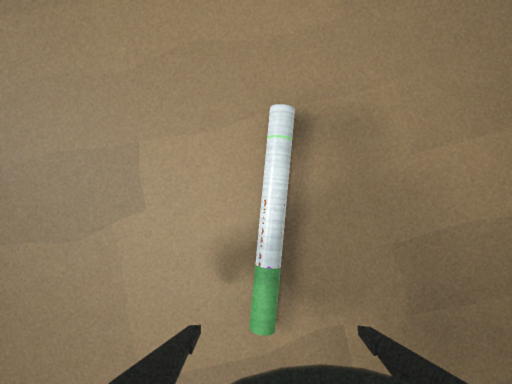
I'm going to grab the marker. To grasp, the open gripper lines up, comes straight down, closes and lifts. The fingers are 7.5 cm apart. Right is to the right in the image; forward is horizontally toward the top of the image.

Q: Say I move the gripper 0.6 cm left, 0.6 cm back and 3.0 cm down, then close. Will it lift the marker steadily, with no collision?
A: No.

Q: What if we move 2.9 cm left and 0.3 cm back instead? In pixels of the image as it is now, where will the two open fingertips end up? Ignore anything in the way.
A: [141, 334] and [297, 336]

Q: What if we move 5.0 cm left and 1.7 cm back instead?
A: [97, 363] and [253, 365]

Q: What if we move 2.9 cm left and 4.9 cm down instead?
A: [172, 294] and [286, 294]

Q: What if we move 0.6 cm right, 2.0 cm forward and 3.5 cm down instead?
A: [222, 269] and [346, 269]

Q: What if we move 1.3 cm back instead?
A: [200, 356] and [357, 357]

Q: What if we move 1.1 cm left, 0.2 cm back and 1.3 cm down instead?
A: [185, 321] and [328, 322]
